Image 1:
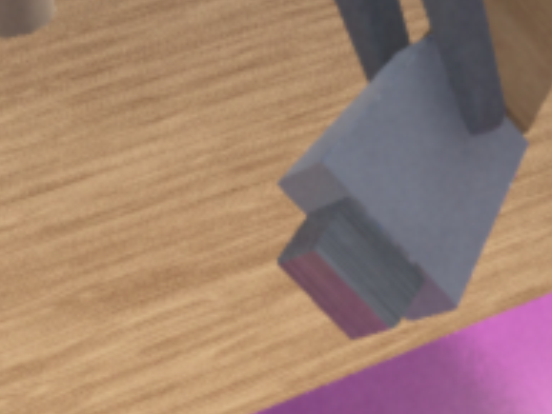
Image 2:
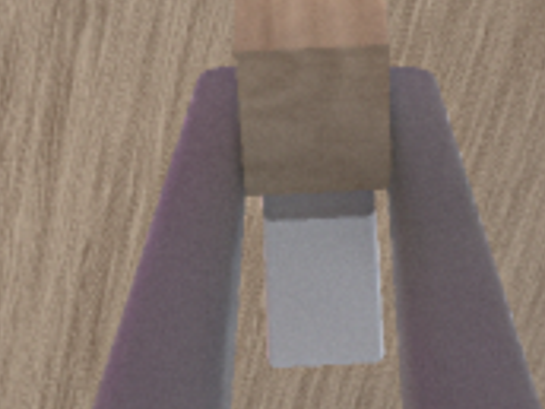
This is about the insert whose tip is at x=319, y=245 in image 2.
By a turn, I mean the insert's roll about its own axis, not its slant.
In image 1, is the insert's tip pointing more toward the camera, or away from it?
toward
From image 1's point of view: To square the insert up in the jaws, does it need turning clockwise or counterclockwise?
counterclockwise
